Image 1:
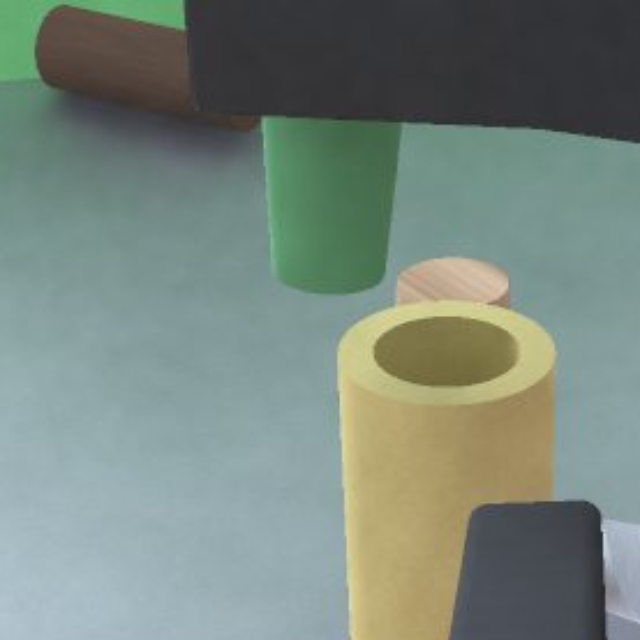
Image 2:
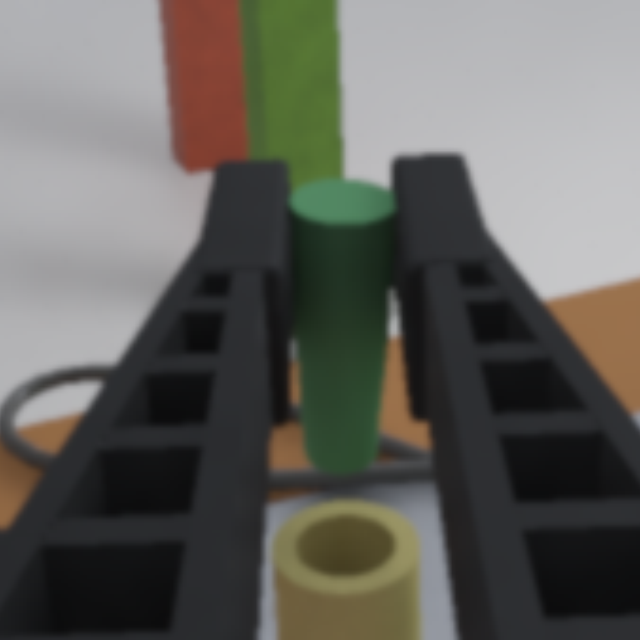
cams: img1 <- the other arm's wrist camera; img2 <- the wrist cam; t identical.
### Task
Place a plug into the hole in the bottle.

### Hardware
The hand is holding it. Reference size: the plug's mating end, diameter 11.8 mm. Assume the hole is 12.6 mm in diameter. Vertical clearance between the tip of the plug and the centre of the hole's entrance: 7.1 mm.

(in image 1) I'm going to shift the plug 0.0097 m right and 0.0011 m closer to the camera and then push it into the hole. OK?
Not yet. Tilt the plug's back end 4 degrees left and 2 degrees closer to the camera, pivoting on its lower end. Then make that move, and slide it straight in.
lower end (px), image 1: [328, 270]
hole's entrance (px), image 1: [446, 350]
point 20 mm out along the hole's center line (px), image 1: [443, 130]
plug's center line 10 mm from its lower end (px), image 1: [331, 157]
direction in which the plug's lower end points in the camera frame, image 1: [-0.09, 0.84, 0.54]
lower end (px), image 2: [340, 451]
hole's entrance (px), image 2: [345, 544]
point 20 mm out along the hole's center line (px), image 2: [339, 403]
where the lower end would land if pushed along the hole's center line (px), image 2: [342, 498]
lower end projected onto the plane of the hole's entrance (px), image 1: [332, 346]
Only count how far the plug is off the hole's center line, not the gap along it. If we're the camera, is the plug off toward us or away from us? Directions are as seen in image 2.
away from us
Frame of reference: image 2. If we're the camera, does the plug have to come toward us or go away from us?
toward us
